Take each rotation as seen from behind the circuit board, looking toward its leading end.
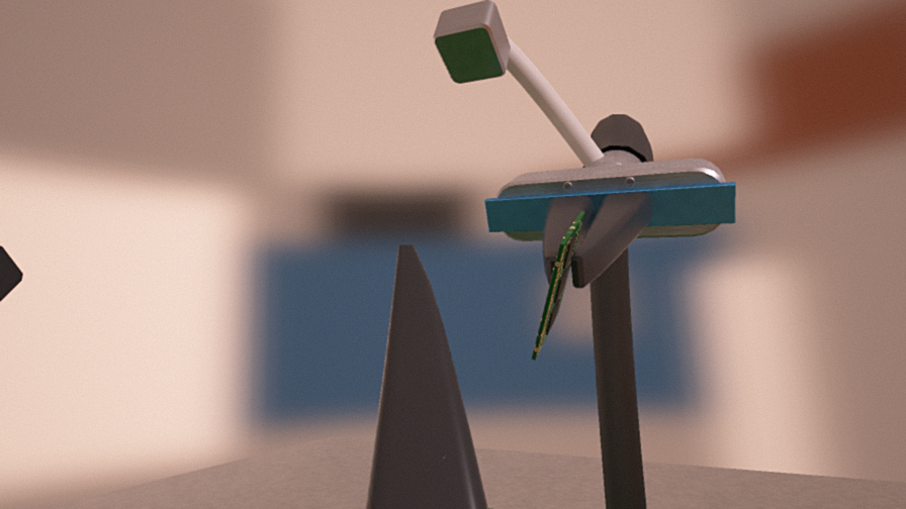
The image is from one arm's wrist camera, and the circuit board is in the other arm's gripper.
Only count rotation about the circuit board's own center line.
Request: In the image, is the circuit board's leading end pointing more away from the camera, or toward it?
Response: toward

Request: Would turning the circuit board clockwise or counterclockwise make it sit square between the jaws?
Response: clockwise
